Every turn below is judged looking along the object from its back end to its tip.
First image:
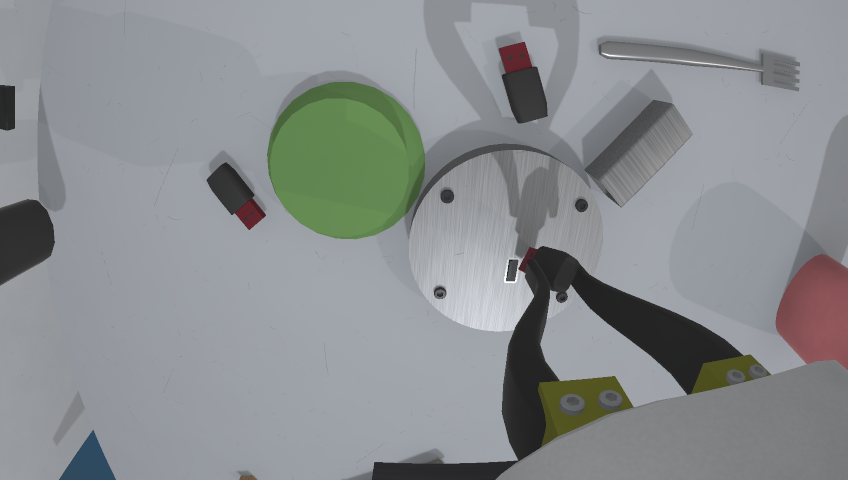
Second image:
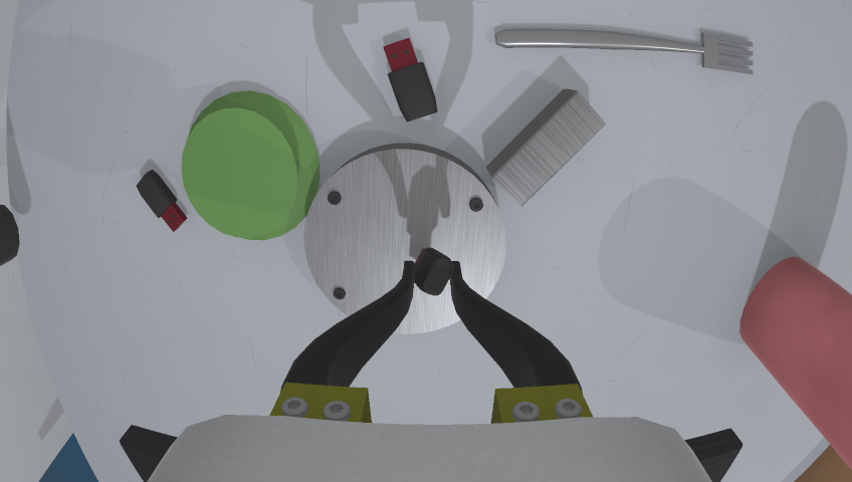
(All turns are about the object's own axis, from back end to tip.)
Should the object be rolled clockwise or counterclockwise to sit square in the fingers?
Counterclockwise

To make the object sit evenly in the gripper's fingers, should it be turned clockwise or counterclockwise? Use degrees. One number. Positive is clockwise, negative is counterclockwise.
-29
